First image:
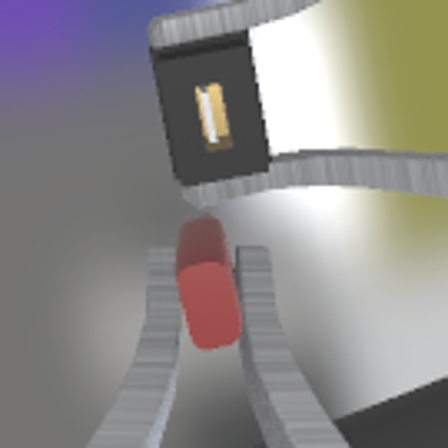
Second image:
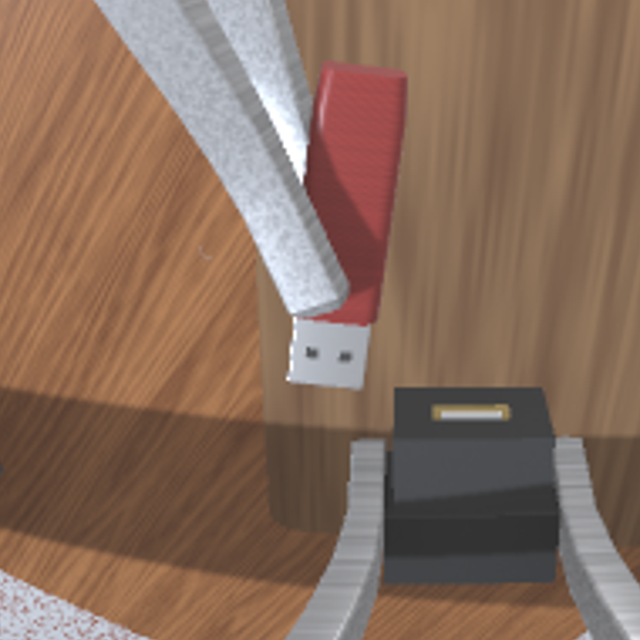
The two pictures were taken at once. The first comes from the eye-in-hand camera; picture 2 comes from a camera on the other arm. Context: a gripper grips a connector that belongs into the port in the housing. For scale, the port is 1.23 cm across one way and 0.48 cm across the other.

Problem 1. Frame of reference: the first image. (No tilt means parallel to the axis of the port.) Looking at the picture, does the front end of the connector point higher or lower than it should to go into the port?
lower
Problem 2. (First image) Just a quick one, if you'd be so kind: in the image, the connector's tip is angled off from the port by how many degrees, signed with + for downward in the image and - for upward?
+8°
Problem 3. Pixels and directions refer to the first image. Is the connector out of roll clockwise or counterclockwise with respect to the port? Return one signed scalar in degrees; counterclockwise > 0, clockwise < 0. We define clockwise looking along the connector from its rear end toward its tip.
3
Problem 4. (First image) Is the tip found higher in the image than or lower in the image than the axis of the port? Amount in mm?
24.0 mm lower
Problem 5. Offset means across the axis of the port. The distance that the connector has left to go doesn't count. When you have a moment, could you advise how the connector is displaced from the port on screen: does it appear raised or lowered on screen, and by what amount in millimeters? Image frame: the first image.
Lowered, 24.0 mm
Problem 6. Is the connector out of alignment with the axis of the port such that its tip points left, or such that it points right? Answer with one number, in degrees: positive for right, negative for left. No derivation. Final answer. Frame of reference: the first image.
1
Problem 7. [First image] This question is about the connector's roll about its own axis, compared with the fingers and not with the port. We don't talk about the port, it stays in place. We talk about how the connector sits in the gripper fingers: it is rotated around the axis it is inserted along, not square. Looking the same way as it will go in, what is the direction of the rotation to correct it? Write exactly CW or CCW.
CW
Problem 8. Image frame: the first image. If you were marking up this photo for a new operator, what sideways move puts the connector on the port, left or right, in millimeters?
Right, 1.3 mm
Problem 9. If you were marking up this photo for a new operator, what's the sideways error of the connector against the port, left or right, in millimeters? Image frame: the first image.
Left, 1.3 mm
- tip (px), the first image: (206, 244)
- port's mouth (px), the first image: (213, 117)
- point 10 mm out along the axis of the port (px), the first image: (216, 128)
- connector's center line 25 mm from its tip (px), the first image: (207, 270)
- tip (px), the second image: (325, 380)
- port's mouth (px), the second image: (471, 412)
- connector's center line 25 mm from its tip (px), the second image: (343, 236)
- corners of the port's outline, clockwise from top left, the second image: (432, 405), (509, 404), (511, 419), (432, 420)
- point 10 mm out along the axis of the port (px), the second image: (473, 355)
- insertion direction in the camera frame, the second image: [0.00, 0.97, 0.24]
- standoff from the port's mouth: 2.8 mm
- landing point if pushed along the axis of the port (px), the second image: (325, 395)
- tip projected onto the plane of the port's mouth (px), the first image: (205, 240)
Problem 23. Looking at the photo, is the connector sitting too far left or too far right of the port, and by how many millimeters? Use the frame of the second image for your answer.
Too far left, 23.2 mm
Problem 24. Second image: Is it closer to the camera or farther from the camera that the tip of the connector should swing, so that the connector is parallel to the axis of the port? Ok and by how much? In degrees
0°
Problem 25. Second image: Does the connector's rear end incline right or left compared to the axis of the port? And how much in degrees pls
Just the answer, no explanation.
8° right
